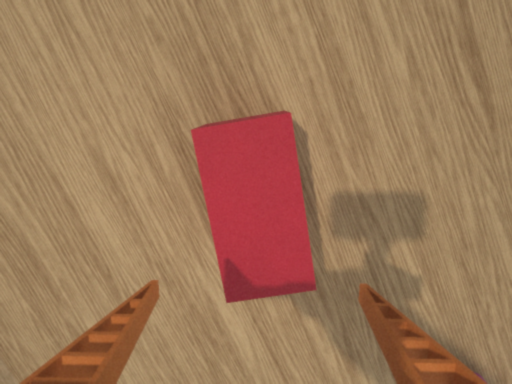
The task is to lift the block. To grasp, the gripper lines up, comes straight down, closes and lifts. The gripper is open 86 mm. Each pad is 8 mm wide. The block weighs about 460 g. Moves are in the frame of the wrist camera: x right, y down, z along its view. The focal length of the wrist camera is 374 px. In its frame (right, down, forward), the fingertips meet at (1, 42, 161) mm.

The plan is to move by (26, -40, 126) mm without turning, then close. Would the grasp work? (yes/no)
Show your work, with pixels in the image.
Open fingertips: (234, 194) and (347, 196)
Their height above the table: 24 mm
Way in: a finger hits the block at (226, 203).
Answer: no
